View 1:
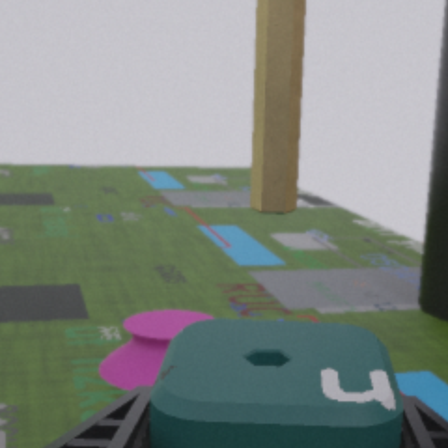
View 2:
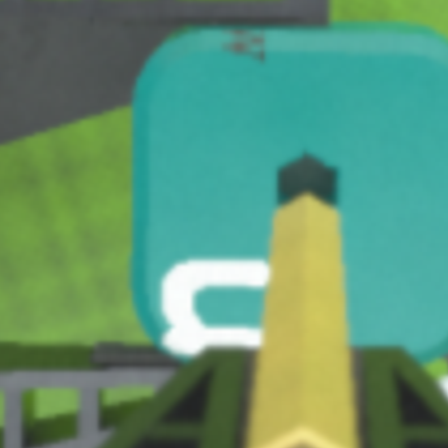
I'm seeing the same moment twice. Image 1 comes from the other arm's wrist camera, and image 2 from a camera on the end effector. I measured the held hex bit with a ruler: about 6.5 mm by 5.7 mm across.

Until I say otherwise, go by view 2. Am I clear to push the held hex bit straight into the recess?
Yes. It's lined up and straight, so guide it straight in.
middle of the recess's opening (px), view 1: (267, 357)
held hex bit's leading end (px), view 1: (273, 210)
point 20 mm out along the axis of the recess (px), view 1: (272, 224)
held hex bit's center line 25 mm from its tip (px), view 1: (280, 24)
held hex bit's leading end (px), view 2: (306, 229)
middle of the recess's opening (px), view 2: (307, 187)
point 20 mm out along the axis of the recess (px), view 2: (306, 225)
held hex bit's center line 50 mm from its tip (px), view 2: (303, 382)
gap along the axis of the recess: 22.0 mm
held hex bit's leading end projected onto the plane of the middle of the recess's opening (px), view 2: (307, 187)
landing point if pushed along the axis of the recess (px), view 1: (267, 357)

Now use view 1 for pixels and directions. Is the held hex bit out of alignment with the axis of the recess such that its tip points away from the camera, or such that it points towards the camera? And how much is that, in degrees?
0°
